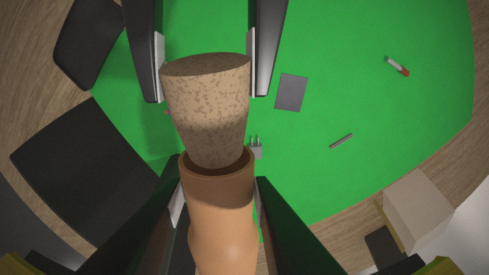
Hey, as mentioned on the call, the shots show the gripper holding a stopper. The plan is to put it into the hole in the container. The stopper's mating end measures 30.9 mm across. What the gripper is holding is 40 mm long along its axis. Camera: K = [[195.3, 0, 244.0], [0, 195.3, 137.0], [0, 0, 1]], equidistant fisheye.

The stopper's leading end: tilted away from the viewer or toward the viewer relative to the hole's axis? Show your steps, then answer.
If it were straight, the stopper would be seen about 62° from end-on
It's seen about 51° from end-on
Its tail end leans 62 - 51 = 11° toward the viewer, so its leading end points away from the viewer
So: away
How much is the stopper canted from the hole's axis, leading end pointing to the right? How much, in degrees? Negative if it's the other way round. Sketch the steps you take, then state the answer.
Leading end at [215, 149]
30 mm back along its center line: [206, 87]
If it were straight, that would be at [212, 83]
The difference has a component of 5.7 px to the left
At about 2.58 px/mm, that's 5.7 / 2.58 = 2.2 mm
Its tail end leans asin(2.2 / 30) = 4° that way, so its leading end points to the right
So: 4
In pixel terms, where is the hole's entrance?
[216, 155]
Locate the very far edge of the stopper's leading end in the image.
[214, 134]
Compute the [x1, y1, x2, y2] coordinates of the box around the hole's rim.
[182, 141, 250, 176]
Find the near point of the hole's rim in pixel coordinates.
[217, 175]
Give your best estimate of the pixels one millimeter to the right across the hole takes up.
2.1
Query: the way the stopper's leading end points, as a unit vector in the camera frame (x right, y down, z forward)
[0.03, 0.81, 0.59]
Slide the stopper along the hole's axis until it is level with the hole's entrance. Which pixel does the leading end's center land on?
[216, 156]
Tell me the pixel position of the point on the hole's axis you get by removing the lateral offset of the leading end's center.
[215, 149]
